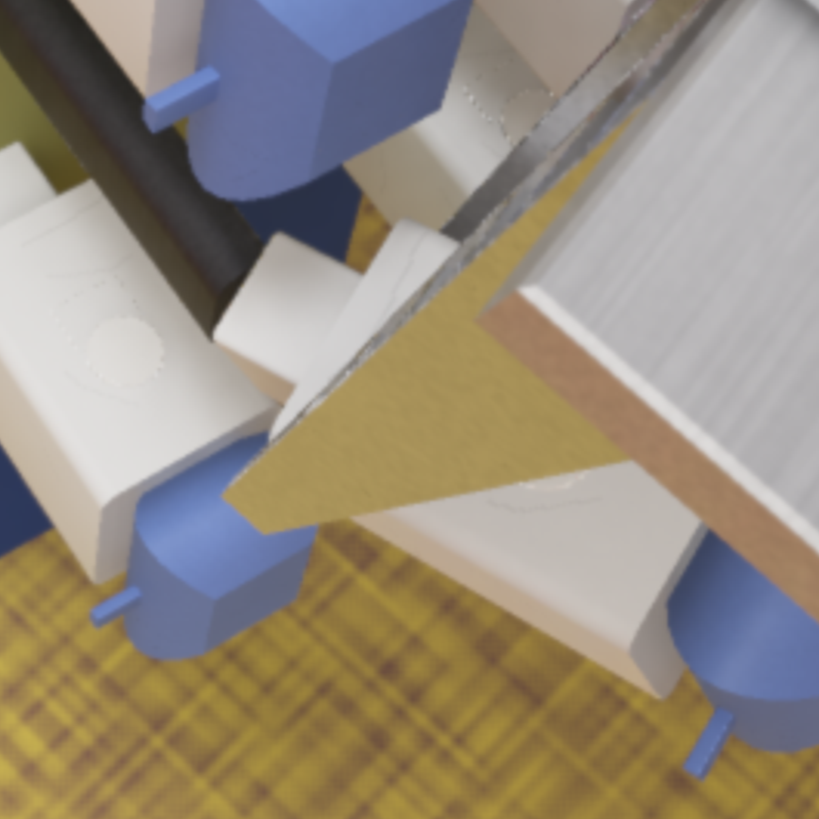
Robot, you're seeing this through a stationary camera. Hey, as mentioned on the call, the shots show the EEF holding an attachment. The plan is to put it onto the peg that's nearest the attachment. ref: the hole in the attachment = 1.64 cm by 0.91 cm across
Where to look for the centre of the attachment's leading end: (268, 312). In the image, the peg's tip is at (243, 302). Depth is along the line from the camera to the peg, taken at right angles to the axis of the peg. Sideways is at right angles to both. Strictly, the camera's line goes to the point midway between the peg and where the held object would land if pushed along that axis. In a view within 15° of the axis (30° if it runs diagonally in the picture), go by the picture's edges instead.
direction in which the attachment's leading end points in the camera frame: [-0.75, -0.41, 0.52]
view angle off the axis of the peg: 70°
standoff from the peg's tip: 3.7 mm
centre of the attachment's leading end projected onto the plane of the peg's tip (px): (247, 284)
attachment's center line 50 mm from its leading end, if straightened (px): (580, 730)

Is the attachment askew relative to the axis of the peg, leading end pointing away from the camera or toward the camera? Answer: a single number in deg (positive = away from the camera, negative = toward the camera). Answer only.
4

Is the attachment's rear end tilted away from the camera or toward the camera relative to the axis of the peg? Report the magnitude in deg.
toward, 4°

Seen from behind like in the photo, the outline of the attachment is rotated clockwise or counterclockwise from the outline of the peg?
counterclockwise

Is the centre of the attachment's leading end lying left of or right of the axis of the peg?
right

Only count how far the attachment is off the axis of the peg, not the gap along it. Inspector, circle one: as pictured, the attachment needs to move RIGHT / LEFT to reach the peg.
Left

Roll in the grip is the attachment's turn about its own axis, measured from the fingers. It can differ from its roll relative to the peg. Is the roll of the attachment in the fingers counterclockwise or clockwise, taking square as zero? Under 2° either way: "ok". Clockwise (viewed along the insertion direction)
counterclockwise

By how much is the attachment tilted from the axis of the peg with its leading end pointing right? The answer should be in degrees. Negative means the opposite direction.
-23

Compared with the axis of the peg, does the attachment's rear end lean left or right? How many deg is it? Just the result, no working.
right, 23°

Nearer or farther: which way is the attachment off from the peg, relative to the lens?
Nearer

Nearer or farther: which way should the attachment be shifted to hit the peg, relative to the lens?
Farther
